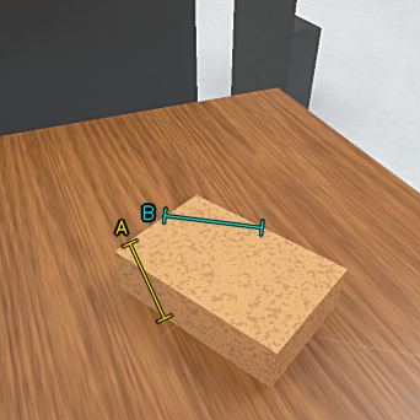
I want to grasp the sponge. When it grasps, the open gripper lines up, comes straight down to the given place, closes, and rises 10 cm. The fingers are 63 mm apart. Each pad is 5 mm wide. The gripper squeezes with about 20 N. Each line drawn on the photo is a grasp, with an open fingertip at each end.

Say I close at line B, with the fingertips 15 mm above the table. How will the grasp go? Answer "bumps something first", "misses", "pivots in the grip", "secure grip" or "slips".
slips
